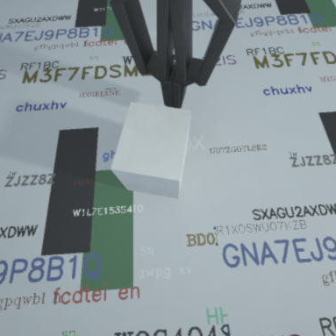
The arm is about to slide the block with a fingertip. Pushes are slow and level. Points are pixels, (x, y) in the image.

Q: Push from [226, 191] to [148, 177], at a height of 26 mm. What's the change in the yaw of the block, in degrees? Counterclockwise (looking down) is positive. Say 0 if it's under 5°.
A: -44
